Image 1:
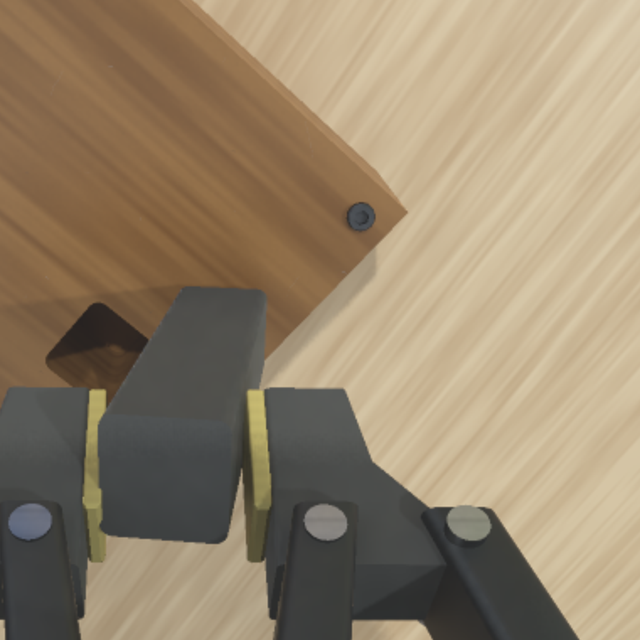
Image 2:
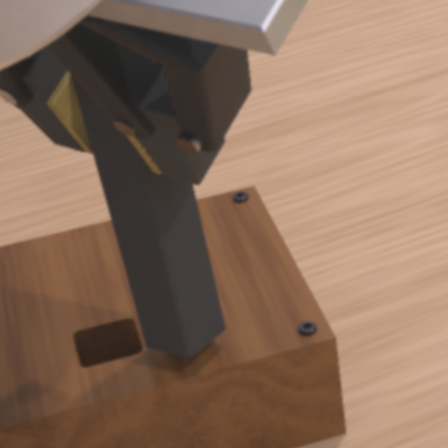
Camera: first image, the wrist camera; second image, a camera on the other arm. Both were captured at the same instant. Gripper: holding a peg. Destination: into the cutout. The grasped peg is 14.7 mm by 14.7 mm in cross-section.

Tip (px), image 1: [221, 330]
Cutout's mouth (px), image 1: [103, 358]
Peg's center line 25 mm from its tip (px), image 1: [205, 373]
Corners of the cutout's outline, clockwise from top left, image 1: [96, 297], [167, 354], [110, 415], [40, 362]
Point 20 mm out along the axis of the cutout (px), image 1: [94, 405]
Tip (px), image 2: [186, 337]
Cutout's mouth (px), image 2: [107, 342]
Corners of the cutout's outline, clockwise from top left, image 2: [71, 332], [133, 316], [144, 352], [80, 369]
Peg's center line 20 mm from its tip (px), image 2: [167, 262]
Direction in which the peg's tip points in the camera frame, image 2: [0.13, 0.82, 0.55]
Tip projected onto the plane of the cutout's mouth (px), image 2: [189, 349]
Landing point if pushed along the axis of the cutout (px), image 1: [221, 323]

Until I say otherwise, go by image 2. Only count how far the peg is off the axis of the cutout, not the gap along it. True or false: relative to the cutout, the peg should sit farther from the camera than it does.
True

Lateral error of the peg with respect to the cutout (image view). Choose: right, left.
Right

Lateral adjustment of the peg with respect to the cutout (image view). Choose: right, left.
Left

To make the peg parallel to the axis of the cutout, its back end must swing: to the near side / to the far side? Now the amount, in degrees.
Near side, 9.1°

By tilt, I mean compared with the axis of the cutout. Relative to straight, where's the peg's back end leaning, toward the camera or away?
It's leaning away from the camera.

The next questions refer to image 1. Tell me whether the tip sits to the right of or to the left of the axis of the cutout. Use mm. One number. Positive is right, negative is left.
+19.8

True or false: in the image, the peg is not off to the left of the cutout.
True

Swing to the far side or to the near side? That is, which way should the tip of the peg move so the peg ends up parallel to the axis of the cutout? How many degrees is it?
Near side, 5.1°
